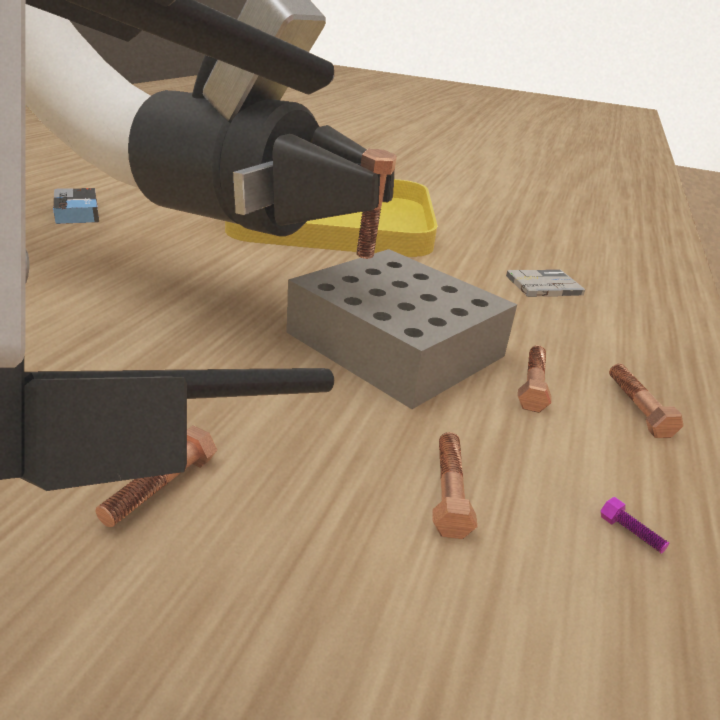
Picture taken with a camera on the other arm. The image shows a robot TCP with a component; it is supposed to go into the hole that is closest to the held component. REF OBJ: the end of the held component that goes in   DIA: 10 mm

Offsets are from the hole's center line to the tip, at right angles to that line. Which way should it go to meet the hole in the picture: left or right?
Left

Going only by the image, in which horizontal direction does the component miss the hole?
Rightward

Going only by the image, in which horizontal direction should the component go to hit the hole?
Leftward

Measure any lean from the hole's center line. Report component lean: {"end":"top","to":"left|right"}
{"end":"top","to":"right"}

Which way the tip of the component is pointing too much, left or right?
It points too much to the left.

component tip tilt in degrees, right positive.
-3

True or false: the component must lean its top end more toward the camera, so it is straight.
False
